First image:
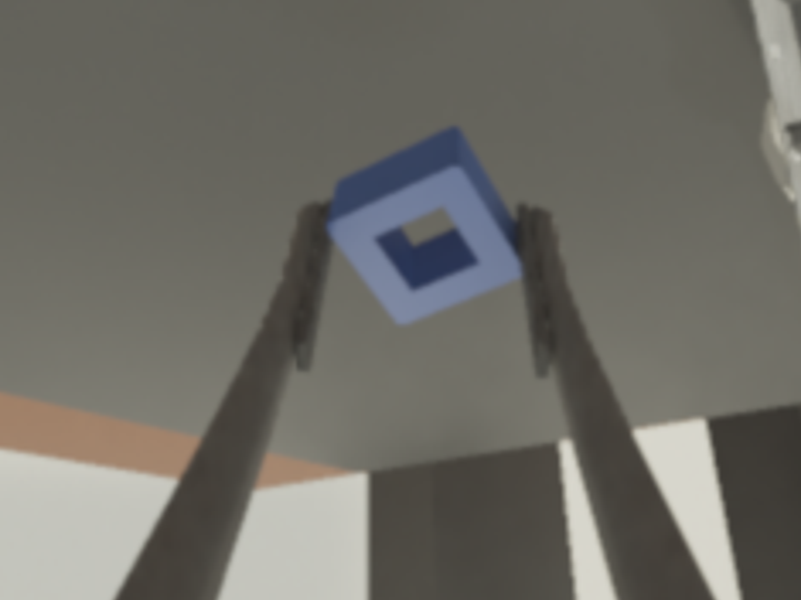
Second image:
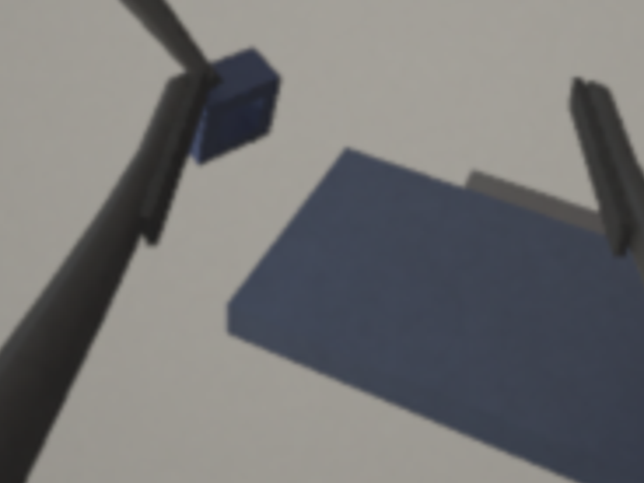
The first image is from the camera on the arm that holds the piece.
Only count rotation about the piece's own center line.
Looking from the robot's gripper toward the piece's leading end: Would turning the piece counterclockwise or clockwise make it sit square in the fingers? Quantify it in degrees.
30 deg clockwise
